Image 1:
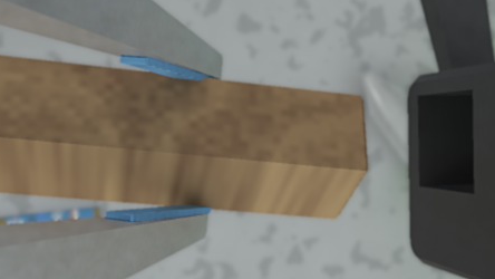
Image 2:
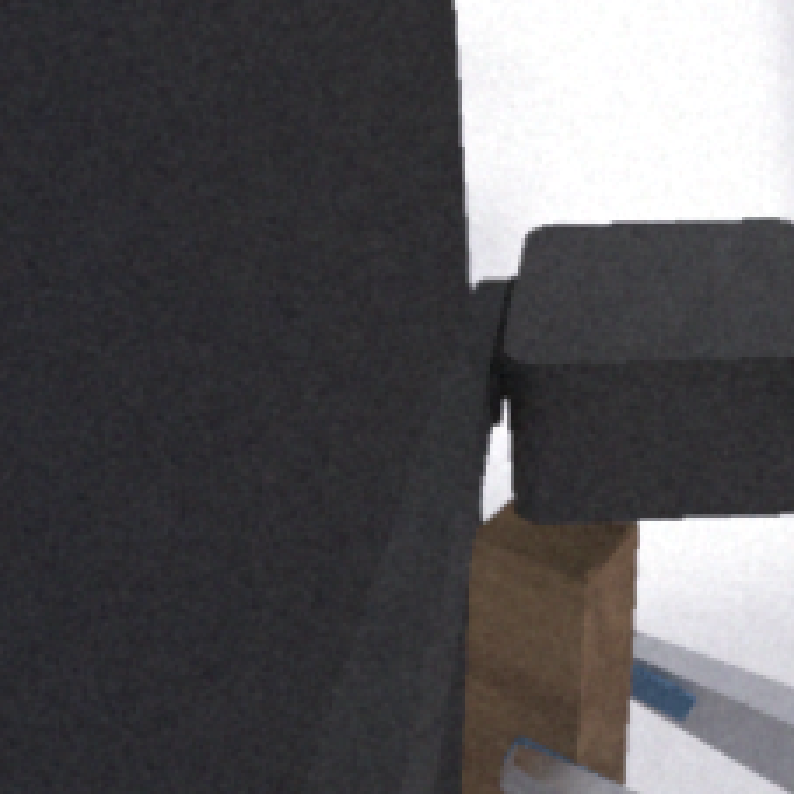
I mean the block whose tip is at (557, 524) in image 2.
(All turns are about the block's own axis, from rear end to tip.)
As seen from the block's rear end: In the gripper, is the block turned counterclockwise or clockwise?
Counterclockwise
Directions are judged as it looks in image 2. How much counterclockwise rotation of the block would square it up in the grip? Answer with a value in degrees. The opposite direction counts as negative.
30
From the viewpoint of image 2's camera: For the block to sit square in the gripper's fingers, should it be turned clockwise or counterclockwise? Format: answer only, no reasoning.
Counterclockwise
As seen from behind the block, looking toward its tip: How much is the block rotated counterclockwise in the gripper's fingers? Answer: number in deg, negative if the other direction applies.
30
